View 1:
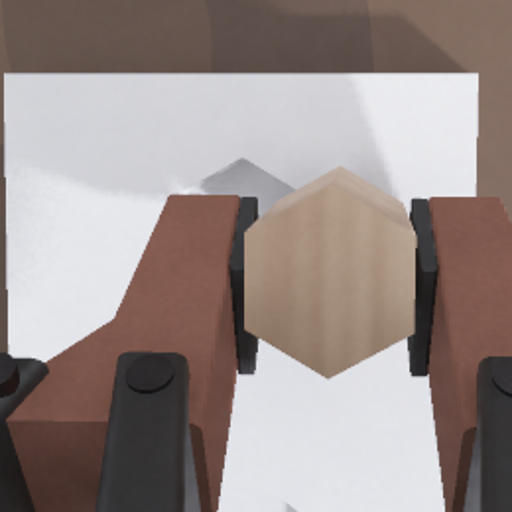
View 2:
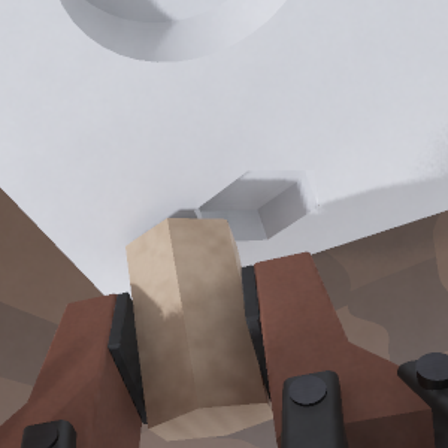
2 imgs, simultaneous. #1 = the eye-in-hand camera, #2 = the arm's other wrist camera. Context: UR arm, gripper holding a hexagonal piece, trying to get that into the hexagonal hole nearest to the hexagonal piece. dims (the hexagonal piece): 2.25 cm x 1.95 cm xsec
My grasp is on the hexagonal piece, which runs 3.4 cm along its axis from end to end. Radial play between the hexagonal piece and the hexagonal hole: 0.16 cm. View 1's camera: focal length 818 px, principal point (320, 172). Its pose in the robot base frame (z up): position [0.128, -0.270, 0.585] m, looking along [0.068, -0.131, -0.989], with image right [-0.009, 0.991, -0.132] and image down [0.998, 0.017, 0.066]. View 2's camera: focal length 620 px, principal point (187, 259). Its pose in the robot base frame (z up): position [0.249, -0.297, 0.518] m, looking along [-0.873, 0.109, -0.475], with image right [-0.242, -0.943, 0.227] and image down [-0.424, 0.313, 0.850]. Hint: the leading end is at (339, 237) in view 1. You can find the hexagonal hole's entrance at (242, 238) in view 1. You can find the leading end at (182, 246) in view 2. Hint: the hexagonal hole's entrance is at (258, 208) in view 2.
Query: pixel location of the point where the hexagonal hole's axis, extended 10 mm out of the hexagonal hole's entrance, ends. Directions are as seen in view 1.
(226, 248)
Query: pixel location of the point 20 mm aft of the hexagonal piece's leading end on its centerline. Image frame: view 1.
(334, 260)
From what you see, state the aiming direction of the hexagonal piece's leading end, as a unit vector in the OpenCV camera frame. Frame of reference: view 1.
[0.06, -0.07, 1.00]
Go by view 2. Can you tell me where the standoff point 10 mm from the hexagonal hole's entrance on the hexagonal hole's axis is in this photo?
(274, 253)
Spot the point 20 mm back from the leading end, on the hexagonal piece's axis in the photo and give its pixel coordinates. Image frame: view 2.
(200, 344)
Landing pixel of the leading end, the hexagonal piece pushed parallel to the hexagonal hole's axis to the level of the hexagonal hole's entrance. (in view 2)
(180, 237)
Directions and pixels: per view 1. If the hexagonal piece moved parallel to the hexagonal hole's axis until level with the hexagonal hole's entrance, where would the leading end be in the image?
(341, 235)
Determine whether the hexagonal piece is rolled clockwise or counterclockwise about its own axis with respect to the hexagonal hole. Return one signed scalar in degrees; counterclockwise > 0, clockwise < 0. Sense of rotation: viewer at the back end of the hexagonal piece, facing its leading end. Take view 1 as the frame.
0
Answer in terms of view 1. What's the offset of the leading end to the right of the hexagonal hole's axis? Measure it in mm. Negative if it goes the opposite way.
16
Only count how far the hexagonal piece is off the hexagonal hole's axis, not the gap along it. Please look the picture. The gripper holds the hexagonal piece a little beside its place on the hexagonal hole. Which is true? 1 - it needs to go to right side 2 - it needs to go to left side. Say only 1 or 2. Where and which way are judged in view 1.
2
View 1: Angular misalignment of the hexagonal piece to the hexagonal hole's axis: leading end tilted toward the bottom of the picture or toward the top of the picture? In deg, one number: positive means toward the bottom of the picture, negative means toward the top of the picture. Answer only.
0
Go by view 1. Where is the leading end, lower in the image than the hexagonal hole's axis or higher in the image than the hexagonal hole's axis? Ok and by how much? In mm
1 mm higher
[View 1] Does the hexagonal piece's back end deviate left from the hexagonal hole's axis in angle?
no
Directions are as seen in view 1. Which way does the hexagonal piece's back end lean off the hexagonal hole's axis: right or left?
right
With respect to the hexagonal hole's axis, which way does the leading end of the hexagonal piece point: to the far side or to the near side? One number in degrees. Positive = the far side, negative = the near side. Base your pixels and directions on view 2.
0
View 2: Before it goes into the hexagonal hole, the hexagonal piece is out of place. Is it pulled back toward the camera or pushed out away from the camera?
Pushed out
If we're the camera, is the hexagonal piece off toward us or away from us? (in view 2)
away from us
